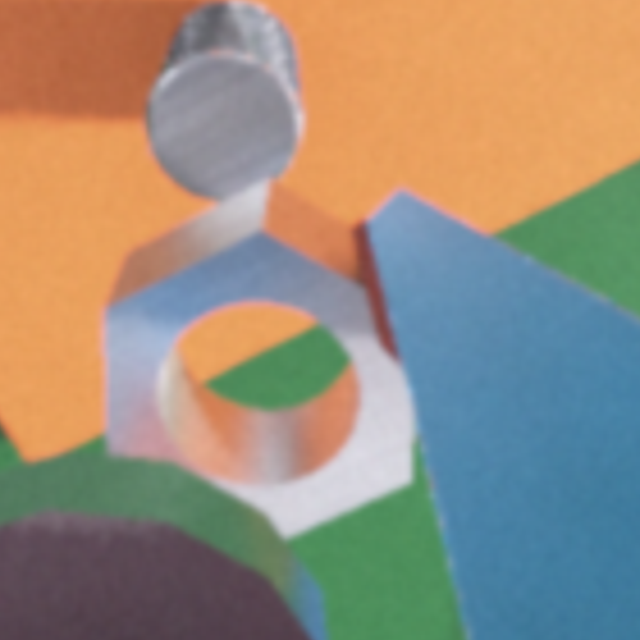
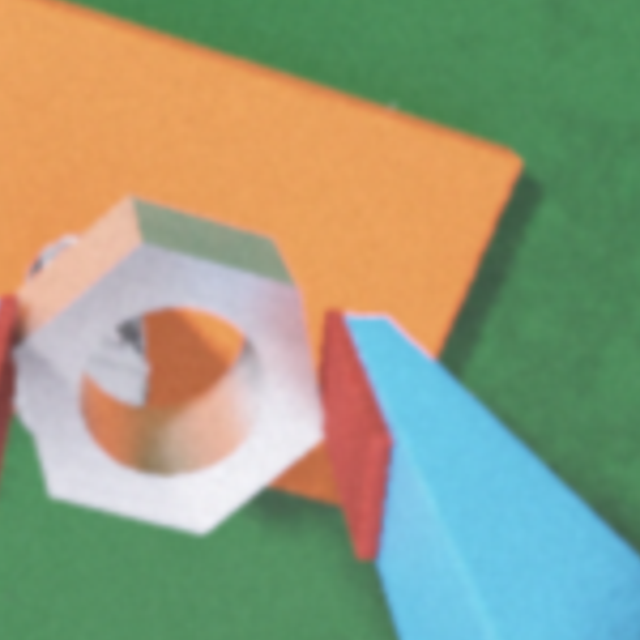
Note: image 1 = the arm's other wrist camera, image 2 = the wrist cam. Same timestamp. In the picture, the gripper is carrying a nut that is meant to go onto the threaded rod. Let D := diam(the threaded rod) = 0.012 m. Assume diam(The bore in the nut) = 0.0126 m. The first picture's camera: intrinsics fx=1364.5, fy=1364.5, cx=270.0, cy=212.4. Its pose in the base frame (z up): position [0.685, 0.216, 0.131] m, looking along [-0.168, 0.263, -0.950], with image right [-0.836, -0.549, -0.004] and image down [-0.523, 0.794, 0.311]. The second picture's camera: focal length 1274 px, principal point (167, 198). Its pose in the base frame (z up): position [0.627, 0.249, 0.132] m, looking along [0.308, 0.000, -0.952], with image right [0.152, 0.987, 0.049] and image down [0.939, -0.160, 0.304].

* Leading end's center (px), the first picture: (267, 329)
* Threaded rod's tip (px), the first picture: (223, 129)
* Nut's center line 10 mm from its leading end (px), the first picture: (259, 395)
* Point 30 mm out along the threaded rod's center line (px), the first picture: (202, 273)
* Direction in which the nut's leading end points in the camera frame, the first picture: [0.04, -0.34, 0.94]
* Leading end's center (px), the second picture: (159, 331)
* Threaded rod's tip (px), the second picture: (79, 392)
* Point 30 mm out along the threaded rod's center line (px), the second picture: (71, 609)
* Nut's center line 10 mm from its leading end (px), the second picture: (172, 392)
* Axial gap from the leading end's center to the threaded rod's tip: 10.5 mm
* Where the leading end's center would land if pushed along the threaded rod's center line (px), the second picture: (153, 279)
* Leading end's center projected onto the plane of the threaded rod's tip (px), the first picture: (267, 274)
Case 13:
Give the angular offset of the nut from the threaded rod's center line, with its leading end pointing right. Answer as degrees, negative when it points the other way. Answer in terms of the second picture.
-3
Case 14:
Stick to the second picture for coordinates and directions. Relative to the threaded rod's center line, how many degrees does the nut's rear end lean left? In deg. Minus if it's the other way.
-3
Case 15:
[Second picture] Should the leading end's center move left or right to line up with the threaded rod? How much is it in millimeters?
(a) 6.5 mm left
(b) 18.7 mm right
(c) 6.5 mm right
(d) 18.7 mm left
a
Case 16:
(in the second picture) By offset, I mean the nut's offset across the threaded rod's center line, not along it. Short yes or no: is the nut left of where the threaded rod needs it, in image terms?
No
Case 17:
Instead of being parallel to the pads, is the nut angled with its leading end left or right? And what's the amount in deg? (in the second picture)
Left, 4°
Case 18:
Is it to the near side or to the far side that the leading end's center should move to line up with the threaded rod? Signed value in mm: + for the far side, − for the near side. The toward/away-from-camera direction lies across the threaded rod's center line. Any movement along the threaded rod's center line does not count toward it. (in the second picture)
10.0
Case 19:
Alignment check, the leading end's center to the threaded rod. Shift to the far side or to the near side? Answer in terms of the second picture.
Far side
